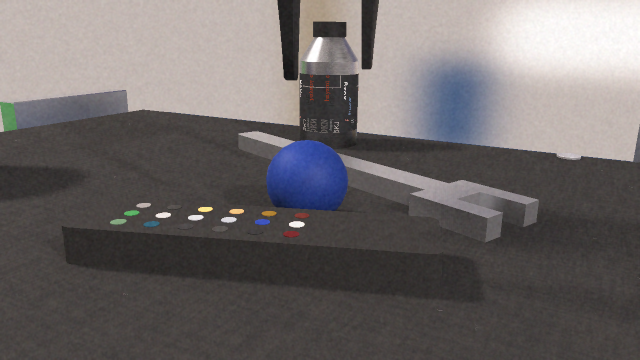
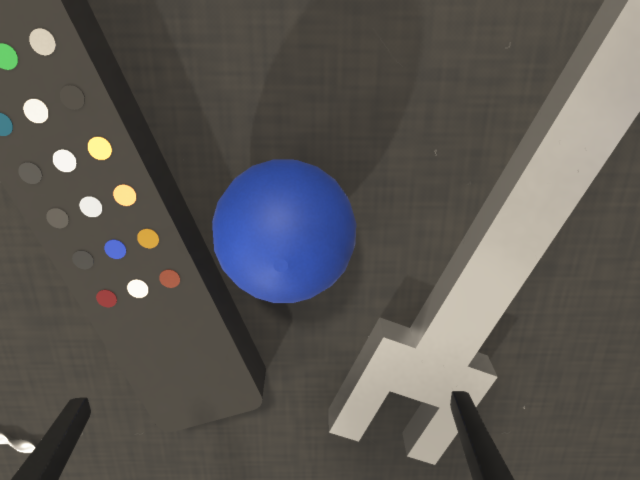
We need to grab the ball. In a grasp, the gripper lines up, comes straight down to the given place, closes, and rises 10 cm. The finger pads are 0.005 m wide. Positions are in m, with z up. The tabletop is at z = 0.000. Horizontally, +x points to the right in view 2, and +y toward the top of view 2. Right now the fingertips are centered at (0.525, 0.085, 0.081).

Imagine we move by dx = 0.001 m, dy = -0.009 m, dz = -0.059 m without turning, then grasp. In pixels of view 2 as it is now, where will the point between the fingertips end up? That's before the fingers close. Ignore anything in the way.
(287, 298)

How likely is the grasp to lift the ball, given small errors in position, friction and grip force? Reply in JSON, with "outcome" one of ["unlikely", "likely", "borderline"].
{"outcome": "unlikely"}

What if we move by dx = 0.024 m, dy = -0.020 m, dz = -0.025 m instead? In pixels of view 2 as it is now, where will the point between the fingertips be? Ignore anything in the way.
(362, 394)

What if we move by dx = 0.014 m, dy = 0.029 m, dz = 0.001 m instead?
(334, 292)

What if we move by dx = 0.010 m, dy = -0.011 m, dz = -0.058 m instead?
(313, 303)

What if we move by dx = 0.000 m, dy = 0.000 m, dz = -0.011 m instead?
(273, 371)

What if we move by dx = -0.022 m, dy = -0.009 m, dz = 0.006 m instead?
(172, 449)

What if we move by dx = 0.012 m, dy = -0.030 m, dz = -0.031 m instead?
(321, 405)
